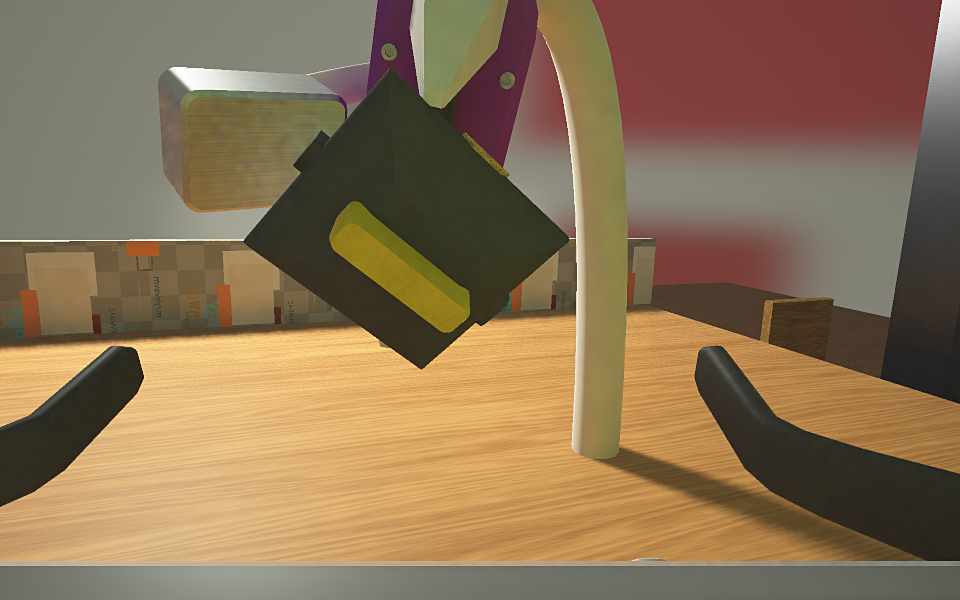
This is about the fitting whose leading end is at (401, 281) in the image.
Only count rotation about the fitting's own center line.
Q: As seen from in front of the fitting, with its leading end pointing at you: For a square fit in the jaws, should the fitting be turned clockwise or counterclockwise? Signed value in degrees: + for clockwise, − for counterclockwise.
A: -31.6

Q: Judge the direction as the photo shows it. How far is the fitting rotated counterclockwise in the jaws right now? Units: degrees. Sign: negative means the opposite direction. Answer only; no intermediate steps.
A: -31.6

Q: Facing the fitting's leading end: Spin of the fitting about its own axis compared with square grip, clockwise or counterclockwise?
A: Clockwise
